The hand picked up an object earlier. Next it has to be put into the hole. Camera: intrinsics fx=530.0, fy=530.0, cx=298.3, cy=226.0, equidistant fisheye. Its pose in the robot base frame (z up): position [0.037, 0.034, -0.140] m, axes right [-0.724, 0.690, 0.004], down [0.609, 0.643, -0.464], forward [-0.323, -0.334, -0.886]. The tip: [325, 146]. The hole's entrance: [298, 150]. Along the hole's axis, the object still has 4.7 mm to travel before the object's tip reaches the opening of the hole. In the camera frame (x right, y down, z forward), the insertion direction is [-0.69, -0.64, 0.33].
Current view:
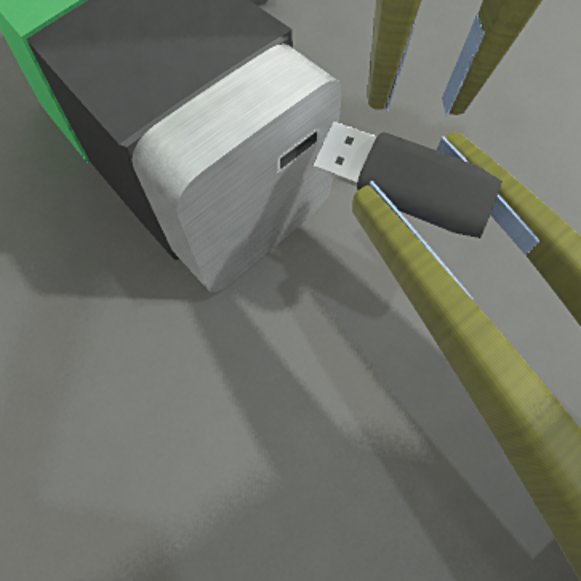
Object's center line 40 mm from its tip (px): [485, 207]
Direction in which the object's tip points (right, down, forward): [-0.86, -0.37, 0.35]
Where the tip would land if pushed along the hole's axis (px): [311, 135]
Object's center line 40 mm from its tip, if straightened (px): [455, 257]
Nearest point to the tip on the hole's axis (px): [312, 161]

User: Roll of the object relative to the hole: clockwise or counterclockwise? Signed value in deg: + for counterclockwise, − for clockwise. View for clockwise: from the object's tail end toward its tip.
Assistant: 21

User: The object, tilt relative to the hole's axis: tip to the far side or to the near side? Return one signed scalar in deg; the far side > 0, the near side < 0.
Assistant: 0

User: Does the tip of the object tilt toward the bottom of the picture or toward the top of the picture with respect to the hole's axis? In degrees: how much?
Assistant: Down, 19 degrees

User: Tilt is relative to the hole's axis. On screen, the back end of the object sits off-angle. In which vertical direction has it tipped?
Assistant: Up

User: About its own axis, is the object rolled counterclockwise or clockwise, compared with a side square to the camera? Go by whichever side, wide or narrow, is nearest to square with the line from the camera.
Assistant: Clockwise

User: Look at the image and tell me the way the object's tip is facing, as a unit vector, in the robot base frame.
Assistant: [0.28, -0.95, -0.14]

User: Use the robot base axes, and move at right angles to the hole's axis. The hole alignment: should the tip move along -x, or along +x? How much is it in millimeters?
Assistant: +x, 4 mm

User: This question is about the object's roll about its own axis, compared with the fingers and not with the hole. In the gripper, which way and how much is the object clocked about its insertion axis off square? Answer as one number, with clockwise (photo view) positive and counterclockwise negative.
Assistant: -24°

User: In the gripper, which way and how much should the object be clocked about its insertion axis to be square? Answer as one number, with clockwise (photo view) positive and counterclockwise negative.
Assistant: 24°

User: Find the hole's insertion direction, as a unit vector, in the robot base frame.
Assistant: [0.00, -1.00, 0.00]

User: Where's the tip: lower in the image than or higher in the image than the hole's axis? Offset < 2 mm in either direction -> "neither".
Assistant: Higher

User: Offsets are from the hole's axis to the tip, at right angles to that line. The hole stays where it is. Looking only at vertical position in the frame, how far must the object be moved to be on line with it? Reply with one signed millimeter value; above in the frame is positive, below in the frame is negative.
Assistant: -5 mm
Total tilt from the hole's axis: 19 degrees
